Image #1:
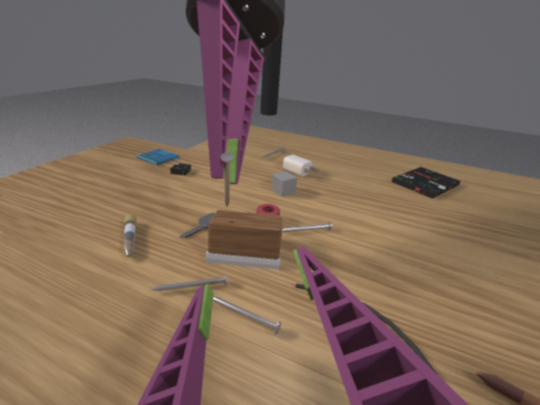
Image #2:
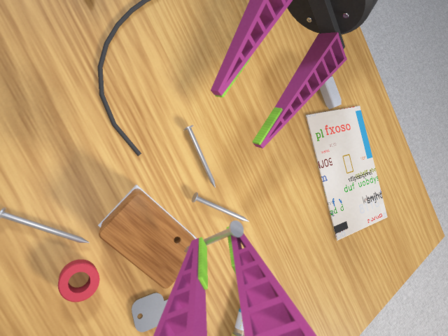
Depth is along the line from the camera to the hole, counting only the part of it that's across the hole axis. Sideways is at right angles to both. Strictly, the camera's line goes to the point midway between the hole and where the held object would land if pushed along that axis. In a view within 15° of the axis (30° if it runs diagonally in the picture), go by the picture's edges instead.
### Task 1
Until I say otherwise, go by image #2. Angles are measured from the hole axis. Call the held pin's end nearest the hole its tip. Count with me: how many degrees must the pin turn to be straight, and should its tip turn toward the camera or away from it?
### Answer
14.4 degrees, toward the camera.
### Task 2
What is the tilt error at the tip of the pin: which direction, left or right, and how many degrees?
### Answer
Left, 31.2°
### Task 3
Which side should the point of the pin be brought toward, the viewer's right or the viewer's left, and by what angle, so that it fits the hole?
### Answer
The viewer's right, 31.2°
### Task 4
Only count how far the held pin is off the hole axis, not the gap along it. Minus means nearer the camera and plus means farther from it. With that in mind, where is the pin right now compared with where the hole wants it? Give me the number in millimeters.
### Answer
+5 mm
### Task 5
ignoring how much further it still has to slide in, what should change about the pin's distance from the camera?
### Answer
make it closer
